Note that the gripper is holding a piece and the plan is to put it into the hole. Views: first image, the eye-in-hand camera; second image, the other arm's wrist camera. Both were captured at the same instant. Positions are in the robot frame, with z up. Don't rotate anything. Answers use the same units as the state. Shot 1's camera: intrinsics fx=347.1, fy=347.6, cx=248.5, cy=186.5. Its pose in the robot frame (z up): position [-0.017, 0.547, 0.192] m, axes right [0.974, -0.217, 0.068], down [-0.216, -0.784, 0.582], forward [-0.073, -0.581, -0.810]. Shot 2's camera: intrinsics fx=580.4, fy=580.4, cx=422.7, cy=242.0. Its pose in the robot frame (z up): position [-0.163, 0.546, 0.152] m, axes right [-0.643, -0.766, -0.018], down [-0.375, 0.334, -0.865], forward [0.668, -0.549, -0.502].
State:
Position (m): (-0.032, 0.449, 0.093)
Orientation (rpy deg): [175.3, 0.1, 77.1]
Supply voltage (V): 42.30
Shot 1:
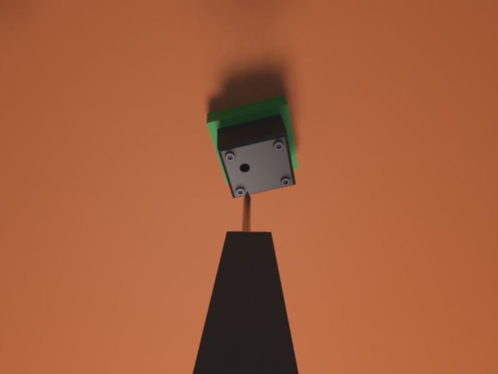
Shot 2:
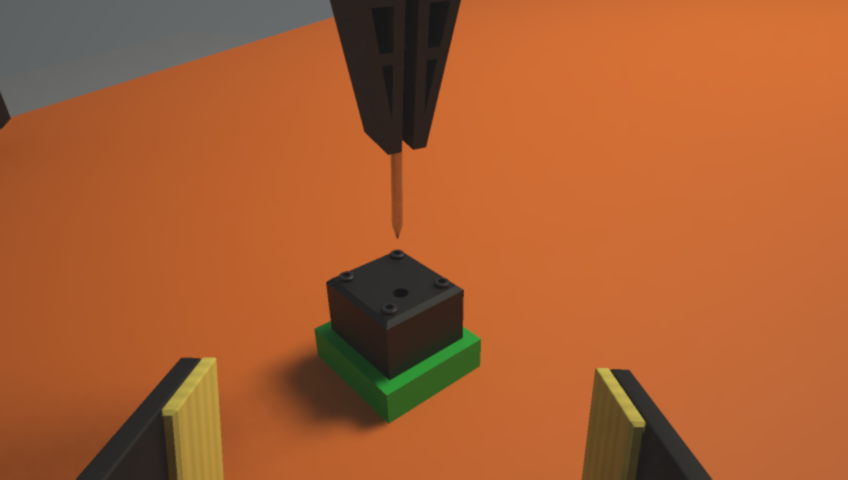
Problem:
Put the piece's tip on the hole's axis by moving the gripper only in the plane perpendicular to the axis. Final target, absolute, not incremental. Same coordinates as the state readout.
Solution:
(-0.032, 0.449, 0.093)

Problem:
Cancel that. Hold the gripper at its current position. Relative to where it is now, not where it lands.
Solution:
(0.000, 0.000, 0.000)
